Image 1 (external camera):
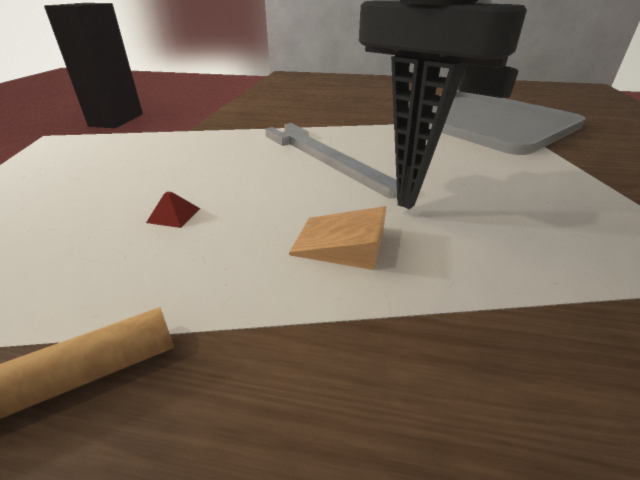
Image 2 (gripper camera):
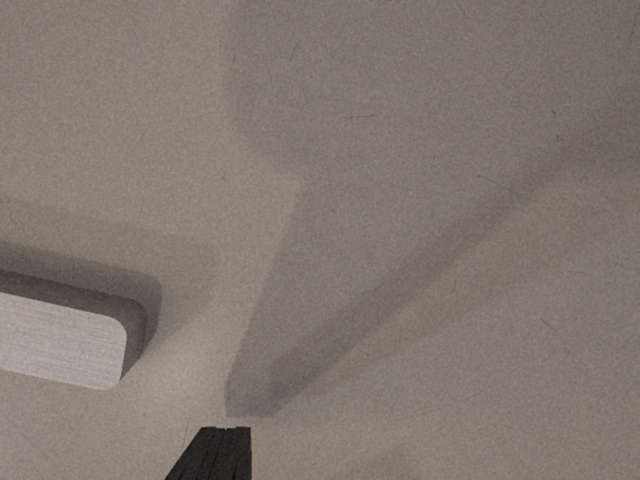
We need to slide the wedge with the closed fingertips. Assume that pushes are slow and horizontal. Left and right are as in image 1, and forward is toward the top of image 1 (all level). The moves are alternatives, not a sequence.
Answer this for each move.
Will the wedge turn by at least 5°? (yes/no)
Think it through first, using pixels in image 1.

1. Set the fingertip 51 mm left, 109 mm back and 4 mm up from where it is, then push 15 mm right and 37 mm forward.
Center of mass: (349, 236)
Path: (360, 283) to (376, 249)
Looking along the push, its line passes 26 mm right of the center of mass.
Pushing on the right turns it counterclockwise.
Answer: yes

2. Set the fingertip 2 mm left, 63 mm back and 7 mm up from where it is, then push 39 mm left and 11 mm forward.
Center of mass: (349, 236)
Path: (421, 238) to (368, 230)
The line of the push goes through the center of mass.
That leaves almost no lever to turn it.
Answer: no

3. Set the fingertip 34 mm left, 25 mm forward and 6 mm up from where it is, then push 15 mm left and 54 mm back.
Center of mass: (349, 236)
Path: (366, 186) to (354, 216)
The line of the push goes through the center of mass.
That leaves almost no lever to turn it.
Answer: no
